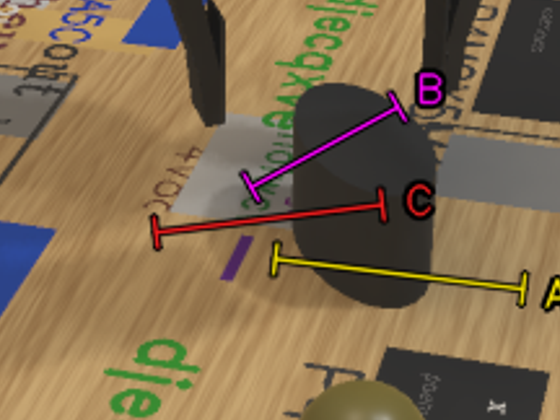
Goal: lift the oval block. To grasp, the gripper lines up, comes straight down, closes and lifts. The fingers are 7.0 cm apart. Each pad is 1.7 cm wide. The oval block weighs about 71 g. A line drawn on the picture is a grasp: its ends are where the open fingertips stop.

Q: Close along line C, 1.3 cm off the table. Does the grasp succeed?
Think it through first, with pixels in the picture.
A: Open fingertips: [155, 232] and [382, 204]
Way in: a finger hits the oval block at [394, 145].
Answer: No
